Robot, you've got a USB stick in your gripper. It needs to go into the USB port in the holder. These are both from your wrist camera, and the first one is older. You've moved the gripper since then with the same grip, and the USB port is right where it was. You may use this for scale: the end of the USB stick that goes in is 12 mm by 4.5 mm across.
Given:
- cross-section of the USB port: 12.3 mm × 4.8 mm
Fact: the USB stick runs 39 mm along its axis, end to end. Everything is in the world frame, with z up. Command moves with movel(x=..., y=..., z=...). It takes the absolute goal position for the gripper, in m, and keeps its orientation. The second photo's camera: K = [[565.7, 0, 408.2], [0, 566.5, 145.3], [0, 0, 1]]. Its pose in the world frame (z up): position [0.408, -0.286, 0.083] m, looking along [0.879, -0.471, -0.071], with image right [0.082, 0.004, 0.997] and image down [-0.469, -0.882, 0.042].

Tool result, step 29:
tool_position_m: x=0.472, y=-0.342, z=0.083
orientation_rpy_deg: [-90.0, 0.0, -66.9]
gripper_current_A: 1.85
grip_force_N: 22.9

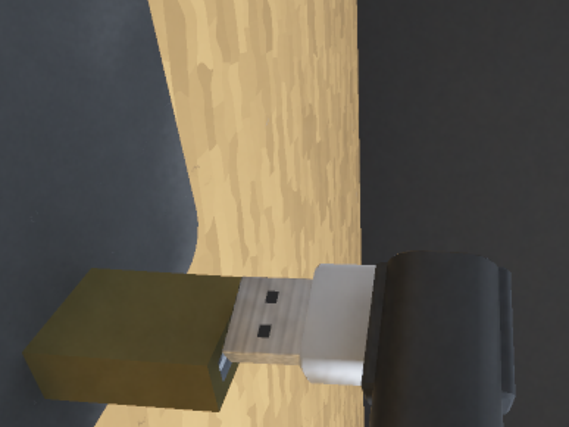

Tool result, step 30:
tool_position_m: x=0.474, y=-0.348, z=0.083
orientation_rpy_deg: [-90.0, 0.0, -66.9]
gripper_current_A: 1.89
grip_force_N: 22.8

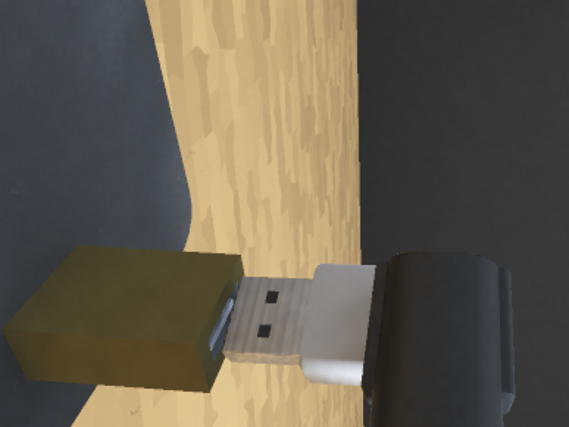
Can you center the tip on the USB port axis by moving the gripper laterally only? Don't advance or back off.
movel(x=0.474, y=-0.349, z=0.083)
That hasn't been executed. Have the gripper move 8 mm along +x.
movel(x=0.482, y=-0.348, z=0.083)
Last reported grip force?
22.8 N
